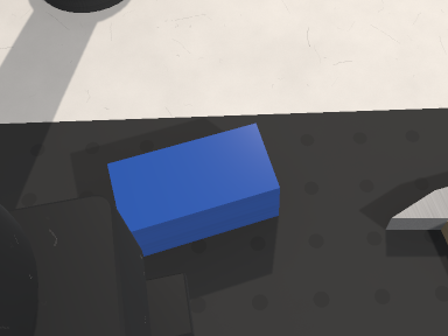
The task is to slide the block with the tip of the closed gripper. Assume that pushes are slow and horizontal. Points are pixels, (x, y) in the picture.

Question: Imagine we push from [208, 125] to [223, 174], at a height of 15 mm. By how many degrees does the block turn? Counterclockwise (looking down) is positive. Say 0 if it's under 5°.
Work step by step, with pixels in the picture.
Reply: In the picture, it goes mostly down.
The center of mass is at [196, 190]. Projected to the push's height, it's at [198, 195].
The push's line passes right of the center of mass.
Pushing down, right of the center of mass, turns it clockwise.
Answer: -20
